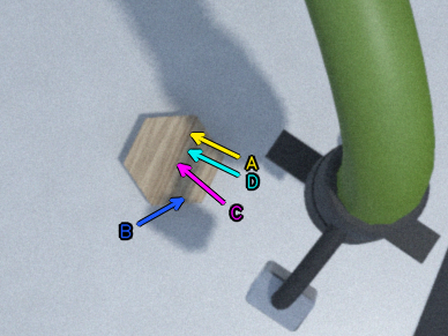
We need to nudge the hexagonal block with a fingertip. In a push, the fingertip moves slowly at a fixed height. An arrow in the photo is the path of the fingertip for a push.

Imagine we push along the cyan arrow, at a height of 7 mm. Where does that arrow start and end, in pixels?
From [237, 174] to [190, 151]

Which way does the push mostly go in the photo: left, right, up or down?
left

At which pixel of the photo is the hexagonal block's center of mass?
[173, 160]

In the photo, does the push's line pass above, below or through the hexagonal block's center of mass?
Above it

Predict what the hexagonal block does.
It slides, and turns counterclockwise by about 15° (seen from above).
